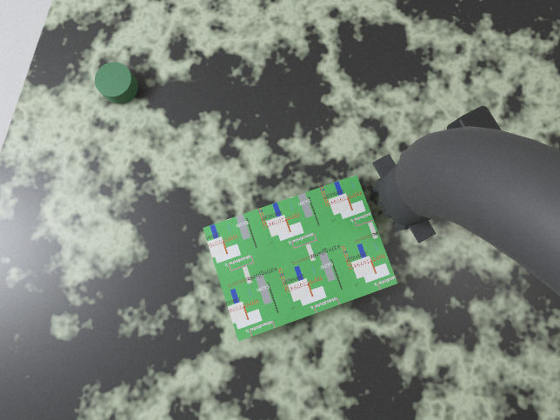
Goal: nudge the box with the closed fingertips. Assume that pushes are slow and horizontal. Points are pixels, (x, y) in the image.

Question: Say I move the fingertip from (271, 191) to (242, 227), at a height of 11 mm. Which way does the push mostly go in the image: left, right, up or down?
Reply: down

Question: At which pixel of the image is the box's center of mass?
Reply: (299, 255)

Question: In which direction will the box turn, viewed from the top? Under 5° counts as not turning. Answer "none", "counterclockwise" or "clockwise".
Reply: counterclockwise
